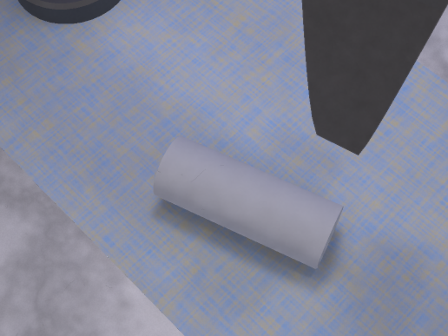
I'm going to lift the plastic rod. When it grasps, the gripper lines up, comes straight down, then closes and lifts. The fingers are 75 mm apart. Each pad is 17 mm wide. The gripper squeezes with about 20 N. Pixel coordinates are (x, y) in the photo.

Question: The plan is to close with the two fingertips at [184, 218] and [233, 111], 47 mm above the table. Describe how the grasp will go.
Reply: The fingers miss it, and close on air.
